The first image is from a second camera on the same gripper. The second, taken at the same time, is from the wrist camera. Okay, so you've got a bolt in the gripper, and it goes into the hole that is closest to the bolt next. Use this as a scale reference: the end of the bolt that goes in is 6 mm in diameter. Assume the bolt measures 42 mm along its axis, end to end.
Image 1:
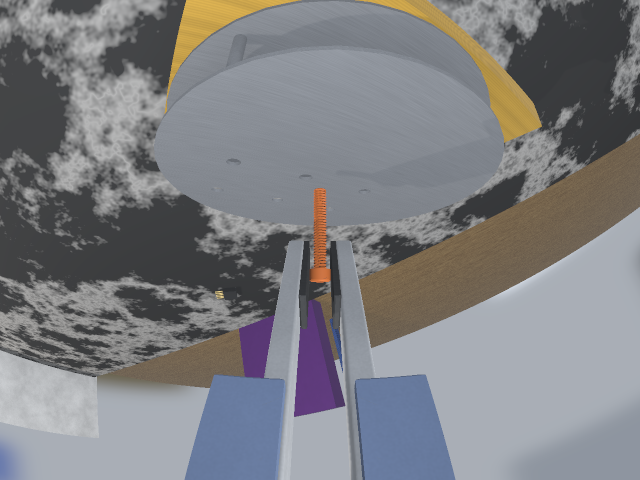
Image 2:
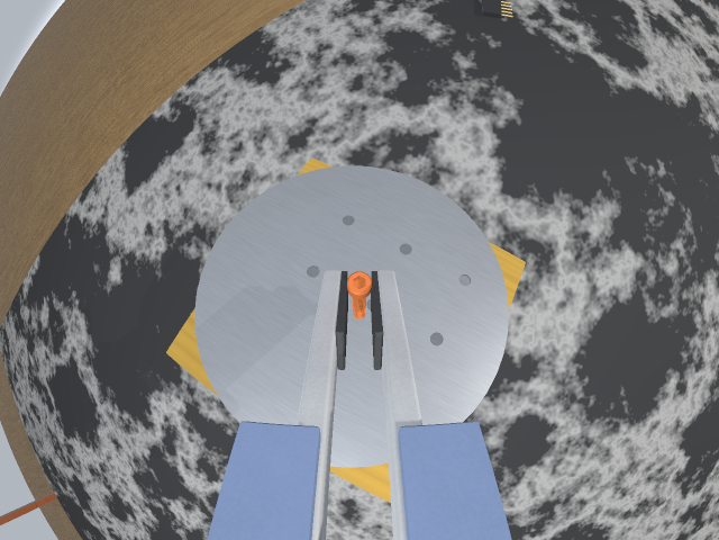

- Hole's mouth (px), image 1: (305, 177)
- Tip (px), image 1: (319, 190)
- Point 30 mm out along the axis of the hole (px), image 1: (304, 235)
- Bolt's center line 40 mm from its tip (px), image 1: (319, 276)
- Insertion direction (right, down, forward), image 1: [0.00, -0.98, 0.22]
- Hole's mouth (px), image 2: (373, 304)
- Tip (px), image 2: (359, 313)
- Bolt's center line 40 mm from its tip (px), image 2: (359, 284)
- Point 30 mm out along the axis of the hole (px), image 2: (375, 284)
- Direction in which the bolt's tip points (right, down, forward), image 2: [0.00, 0.39, 0.92]
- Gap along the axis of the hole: 10 mm
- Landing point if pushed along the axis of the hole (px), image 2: (359, 319)
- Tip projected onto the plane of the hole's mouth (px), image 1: (319, 170)
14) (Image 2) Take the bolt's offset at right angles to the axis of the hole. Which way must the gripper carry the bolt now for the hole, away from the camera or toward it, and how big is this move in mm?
Away from the camera, 8 mm.
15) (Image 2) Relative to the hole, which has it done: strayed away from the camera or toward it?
toward
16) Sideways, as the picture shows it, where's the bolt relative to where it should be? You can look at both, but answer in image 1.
Too far right
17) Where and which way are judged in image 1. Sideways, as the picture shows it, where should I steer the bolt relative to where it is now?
Further left
